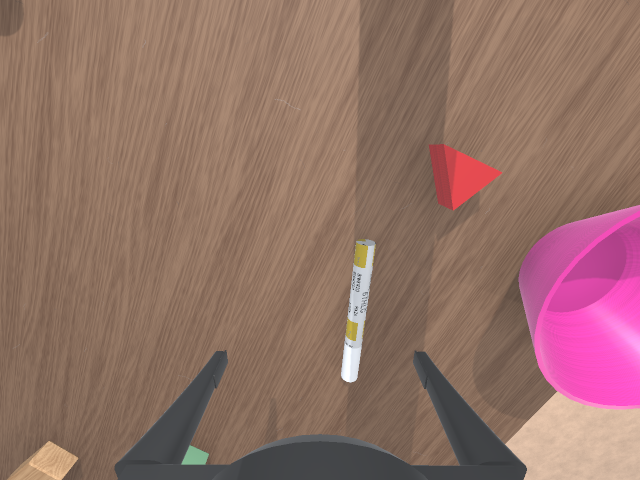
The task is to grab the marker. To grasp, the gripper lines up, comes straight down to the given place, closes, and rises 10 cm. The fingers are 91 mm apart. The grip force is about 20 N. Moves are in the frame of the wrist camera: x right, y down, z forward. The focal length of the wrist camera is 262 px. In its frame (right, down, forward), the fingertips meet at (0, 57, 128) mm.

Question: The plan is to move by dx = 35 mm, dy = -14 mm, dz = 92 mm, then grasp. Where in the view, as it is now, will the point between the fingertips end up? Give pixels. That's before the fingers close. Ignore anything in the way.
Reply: (361, 291)

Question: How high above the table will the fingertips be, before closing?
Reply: 15 mm

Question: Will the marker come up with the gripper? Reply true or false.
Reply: false
